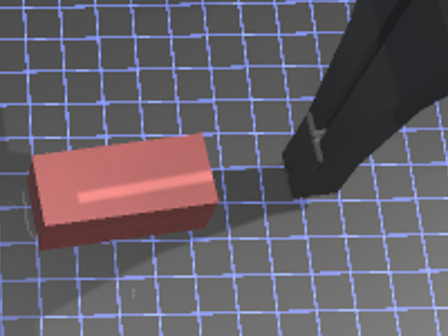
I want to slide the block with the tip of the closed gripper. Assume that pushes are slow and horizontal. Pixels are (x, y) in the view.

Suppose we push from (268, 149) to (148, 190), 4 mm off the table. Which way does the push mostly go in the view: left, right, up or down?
left

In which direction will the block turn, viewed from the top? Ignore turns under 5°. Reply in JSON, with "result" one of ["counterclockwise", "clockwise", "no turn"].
{"result": "no turn"}
